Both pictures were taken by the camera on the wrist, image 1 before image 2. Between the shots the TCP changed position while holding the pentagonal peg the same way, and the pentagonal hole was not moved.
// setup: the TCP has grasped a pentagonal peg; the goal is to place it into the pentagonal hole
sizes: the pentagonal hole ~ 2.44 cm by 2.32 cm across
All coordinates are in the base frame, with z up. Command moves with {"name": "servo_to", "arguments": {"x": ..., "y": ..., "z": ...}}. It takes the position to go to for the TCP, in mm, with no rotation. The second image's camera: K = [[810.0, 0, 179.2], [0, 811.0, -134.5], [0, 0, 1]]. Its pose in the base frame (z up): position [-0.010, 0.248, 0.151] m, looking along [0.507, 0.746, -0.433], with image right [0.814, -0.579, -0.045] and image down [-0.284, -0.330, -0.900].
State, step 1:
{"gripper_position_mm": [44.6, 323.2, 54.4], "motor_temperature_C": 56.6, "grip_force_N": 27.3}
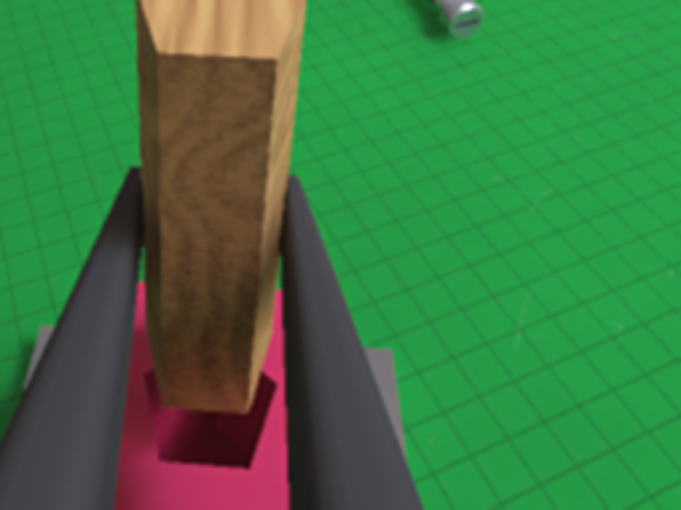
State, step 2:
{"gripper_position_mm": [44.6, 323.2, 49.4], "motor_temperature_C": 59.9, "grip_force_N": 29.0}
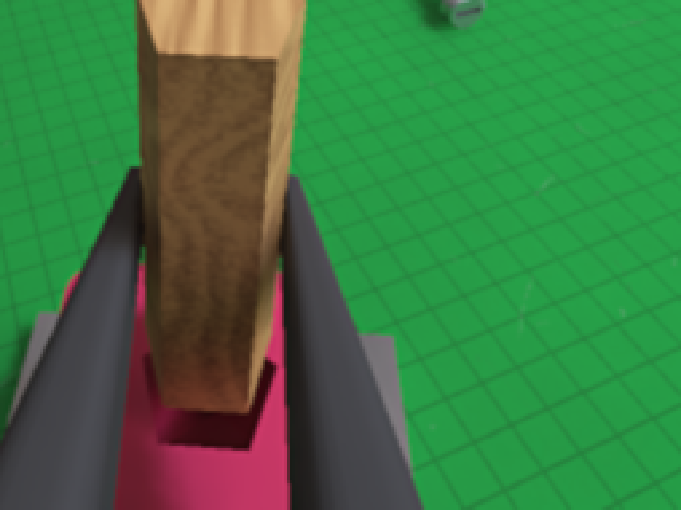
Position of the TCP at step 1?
[44.6, 323.2, 54.4]
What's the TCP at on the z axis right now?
49.4
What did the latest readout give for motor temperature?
59.9 C
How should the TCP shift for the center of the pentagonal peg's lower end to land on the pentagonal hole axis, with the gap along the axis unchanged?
{"name": "servo_to", "arguments": {"x": 43.9, "y": 322.4, "z": 49.4}}
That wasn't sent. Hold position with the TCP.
{"name": "servo_to", "arguments": {"x": 44.6, "y": 323.2, "z": 49.4}}
